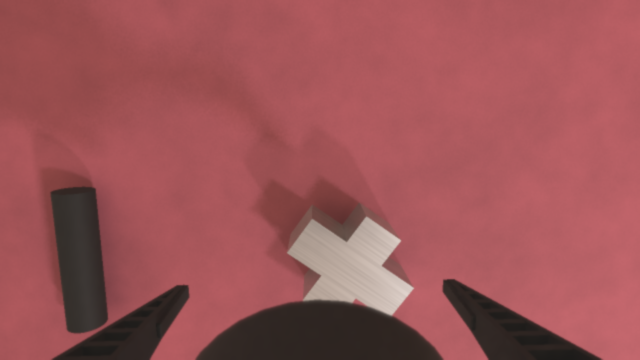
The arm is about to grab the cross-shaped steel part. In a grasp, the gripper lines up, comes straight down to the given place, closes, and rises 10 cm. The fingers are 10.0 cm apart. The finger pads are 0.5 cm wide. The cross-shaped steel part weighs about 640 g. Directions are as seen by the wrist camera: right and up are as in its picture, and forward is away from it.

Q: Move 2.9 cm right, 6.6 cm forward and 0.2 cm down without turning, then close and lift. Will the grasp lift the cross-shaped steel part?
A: Yes.
